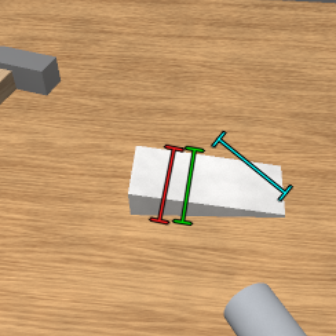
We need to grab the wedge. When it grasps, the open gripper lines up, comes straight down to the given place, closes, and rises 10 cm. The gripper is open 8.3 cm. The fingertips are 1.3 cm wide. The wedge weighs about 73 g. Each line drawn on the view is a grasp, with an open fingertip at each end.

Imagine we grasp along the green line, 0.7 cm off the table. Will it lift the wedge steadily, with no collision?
Yes.
